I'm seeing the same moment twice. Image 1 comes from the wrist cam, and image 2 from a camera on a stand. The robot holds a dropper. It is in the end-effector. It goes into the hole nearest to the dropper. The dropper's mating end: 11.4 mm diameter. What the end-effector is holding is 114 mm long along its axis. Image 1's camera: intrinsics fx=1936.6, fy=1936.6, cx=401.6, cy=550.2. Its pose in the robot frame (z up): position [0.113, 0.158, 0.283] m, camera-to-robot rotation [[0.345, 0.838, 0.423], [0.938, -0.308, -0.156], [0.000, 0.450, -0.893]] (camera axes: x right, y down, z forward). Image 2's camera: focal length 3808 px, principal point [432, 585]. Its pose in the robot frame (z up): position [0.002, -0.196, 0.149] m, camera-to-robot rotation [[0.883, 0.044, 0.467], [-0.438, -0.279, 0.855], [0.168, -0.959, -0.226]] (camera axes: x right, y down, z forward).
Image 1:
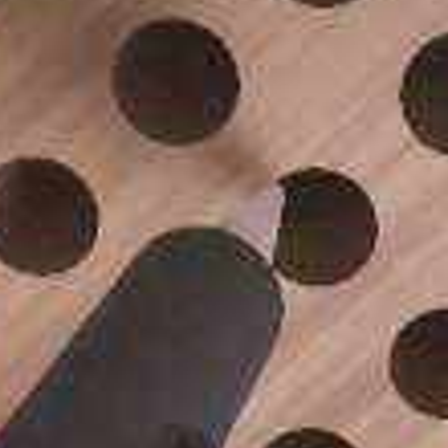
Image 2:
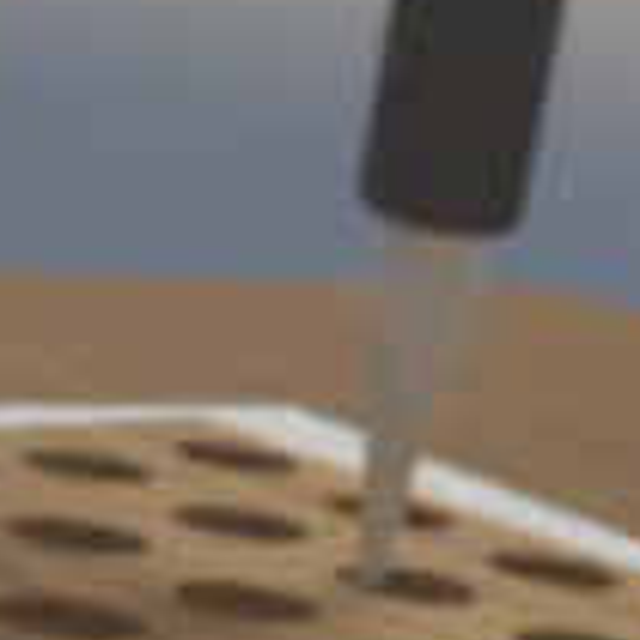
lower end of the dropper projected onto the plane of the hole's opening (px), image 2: [366, 590]
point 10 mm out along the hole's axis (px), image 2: [424, 487]
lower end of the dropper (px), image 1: [274, 193]
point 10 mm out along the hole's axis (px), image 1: [313, 255]
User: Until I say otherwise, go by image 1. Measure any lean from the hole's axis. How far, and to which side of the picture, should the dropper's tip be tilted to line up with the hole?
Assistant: 7° to the left
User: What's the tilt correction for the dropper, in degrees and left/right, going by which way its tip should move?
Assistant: 7° left
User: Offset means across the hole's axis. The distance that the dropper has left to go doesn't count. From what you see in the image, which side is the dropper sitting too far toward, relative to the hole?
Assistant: The left
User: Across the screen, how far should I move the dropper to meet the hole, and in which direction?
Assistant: 6 mm to the right
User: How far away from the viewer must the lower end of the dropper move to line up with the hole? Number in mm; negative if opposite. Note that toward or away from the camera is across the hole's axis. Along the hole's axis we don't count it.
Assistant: 4
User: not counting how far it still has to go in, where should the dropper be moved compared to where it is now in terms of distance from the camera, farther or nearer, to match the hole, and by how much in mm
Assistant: farther, 4 mm
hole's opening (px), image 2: [406, 584]
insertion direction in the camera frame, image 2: [-0.17, 0.96, 0.23]
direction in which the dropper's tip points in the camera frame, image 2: [-0.18, 0.92, 0.34]
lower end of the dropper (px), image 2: [368, 582]
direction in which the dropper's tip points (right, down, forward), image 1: [0.12, -0.45, 0.89]
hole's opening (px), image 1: [316, 228]
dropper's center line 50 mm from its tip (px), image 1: [177, 346]
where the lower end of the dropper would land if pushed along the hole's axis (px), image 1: [274, 191]
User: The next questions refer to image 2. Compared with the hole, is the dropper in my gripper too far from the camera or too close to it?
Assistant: It's too close to the camera.
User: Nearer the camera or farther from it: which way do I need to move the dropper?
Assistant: Farther from it.
